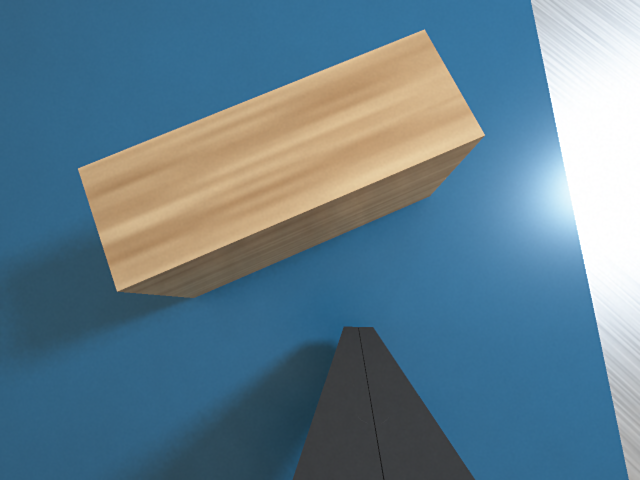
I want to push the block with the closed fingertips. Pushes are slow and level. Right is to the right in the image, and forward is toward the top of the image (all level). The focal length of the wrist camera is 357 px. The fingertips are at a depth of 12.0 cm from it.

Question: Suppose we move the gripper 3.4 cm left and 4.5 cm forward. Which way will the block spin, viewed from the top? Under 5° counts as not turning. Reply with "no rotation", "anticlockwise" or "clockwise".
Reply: clockwise
